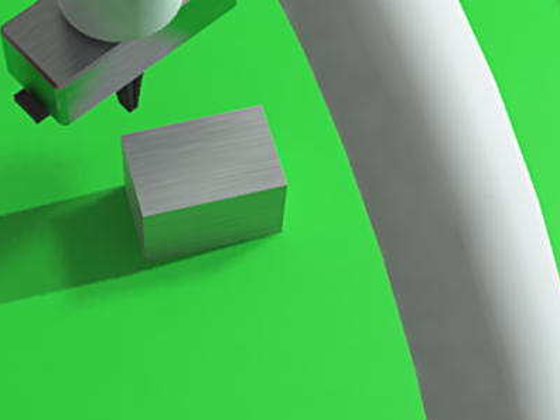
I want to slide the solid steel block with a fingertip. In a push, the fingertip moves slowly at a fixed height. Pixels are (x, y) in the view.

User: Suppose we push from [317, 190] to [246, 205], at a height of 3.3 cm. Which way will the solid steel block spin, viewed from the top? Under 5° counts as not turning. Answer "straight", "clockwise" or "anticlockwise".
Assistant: clockwise
